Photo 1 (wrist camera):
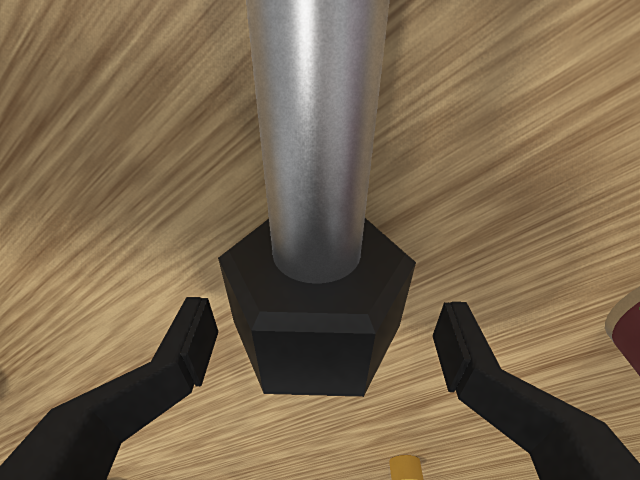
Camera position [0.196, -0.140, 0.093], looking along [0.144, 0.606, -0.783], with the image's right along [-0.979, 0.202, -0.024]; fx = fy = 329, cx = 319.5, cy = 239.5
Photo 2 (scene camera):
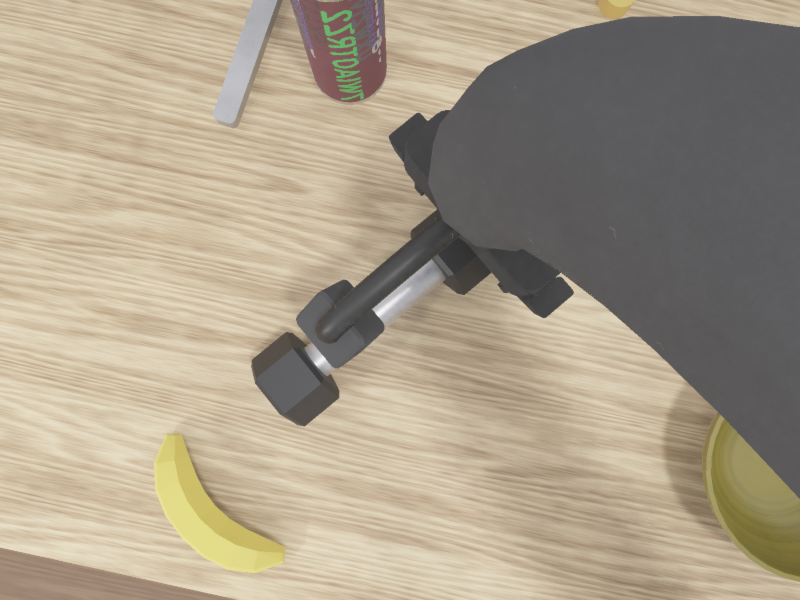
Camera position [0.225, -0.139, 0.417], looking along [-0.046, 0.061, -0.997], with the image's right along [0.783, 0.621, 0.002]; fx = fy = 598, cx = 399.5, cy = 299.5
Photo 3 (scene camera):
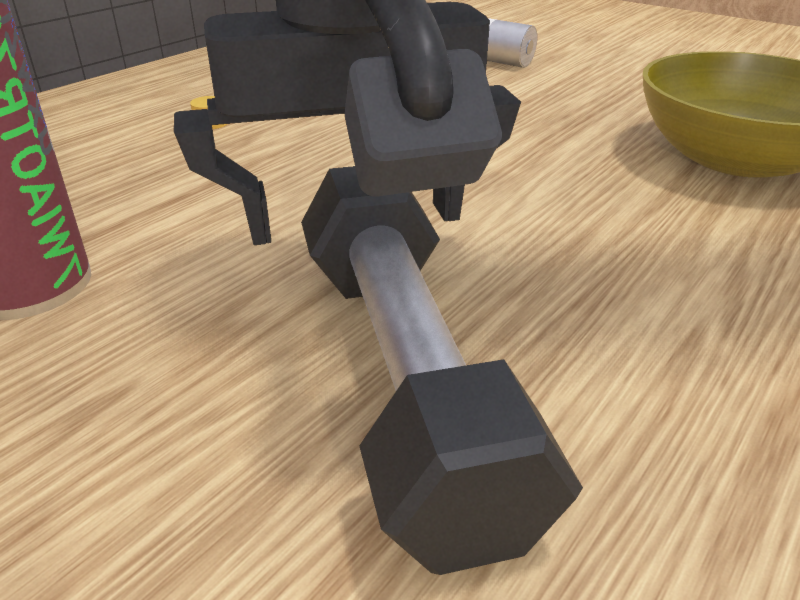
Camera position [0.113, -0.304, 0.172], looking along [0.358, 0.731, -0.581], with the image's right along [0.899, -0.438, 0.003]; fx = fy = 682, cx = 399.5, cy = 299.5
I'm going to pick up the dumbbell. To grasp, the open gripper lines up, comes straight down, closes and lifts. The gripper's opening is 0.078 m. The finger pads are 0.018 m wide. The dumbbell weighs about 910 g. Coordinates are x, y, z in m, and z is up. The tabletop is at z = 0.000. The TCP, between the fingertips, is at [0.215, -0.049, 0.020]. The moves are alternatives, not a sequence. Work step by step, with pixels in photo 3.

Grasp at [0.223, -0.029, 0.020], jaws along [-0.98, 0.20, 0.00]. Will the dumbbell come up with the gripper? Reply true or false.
Open fingertips: [273, 209] and [433, 191]
Their height above the table: 0.020 m
Way in: clear.
Between the pads: nothing. They close 0.010 m to the side of it.
Answer: false

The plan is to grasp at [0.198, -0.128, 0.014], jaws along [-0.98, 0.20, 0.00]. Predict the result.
Open fingertips: [292, 356] and [498, 324]
Their height above the table: 0.014 m
Way in: clear.
The fingers overlap it by 0.022 m from their tips.
Width at the pads: 0.023 m
Once gripped, the pads press on it head-on.
Weight: about 910 g
Center of mass: [407, 322], 0.003 m horizontally from the middle of where it's gripped
The pads can hold that.
Answer: It's held firmly, and lifts cleanly.

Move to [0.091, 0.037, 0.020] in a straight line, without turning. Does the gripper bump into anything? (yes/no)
Path of the gripper's tip: [356, 222] to [49, 198]
Height above the table: 0.020 m to 0.020 m
After 0.010 m, a finger hits the dumbbell at [421, 208].
Answer: yes
